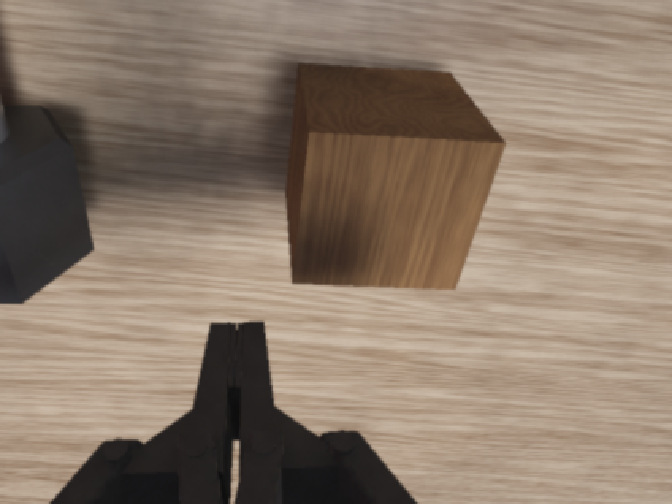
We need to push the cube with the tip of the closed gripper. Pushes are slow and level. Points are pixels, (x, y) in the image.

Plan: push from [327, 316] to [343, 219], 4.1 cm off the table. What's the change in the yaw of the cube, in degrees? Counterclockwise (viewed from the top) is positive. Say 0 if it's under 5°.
-12
